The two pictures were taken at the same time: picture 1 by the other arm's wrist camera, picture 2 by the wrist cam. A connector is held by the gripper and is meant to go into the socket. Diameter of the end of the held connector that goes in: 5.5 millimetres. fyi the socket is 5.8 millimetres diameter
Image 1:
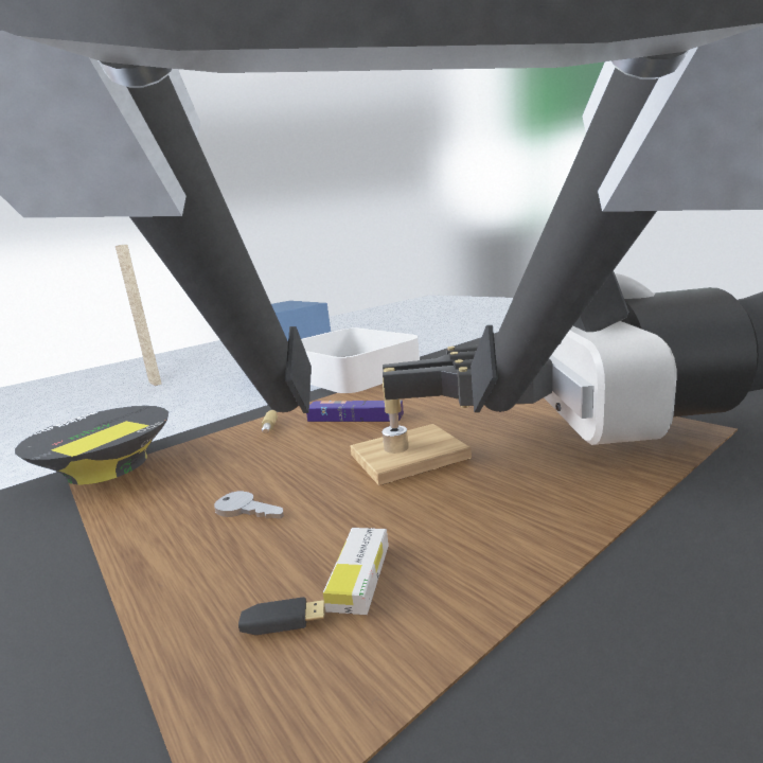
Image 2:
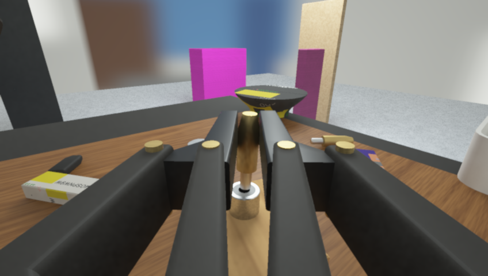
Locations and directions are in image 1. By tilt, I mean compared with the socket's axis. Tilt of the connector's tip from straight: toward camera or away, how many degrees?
Toward, 2.4°

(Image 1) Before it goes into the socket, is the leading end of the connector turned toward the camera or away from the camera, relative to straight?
toward

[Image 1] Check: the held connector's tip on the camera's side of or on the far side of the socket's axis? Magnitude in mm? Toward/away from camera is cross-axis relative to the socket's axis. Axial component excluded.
far side, 0.5 mm

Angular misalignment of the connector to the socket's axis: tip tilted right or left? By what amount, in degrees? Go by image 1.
left, 0.1 deg
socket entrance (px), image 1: [394, 430]
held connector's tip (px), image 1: [394, 428]
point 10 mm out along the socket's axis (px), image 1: [393, 415]
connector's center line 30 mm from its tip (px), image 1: [390, 381]
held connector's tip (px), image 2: [245, 187]
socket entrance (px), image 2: [244, 189]
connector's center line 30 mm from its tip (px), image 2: [248, 130]
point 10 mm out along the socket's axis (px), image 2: [244, 171]
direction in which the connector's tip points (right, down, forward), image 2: [-0.05, 0.92, 0.38]
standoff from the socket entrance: 1.2 mm
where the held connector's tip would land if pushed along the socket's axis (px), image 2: [245, 190]
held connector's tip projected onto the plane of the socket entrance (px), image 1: [395, 429]

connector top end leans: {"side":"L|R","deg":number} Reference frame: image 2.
{"side":"R","deg":2.4}

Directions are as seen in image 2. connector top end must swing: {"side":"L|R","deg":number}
{"side":"L","deg":2.4}
